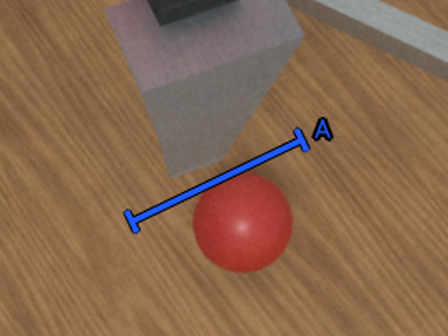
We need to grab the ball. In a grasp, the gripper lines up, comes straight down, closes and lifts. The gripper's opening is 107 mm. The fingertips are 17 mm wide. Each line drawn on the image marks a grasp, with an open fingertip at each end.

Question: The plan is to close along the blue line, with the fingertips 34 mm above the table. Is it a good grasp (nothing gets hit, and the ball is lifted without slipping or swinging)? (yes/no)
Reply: no
